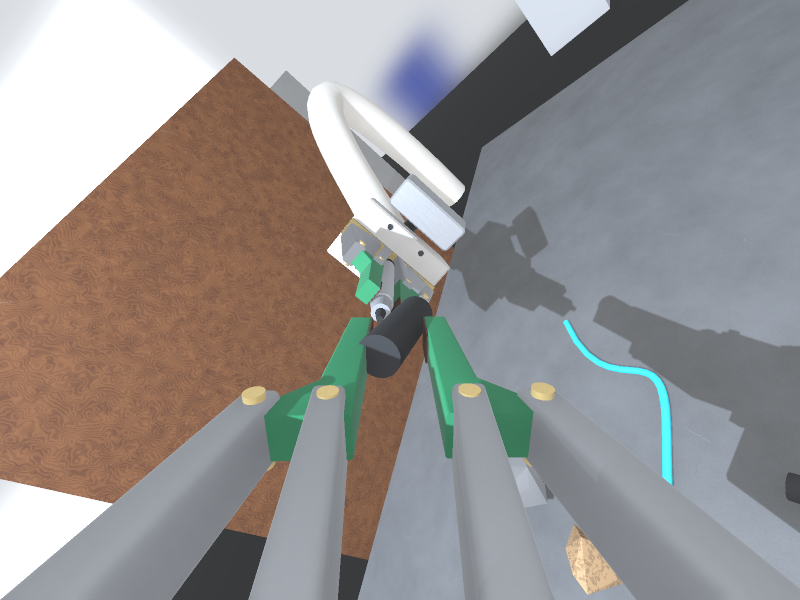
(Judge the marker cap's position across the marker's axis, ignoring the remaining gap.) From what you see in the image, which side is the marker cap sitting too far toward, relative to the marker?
The right
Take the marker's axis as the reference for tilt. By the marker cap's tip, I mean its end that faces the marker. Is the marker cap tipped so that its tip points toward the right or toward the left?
Its tip points toward the right.
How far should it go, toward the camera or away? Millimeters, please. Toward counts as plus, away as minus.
-8.3 mm
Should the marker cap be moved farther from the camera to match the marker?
Yes
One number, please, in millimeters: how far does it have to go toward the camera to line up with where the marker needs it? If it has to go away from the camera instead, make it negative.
-8.3 mm
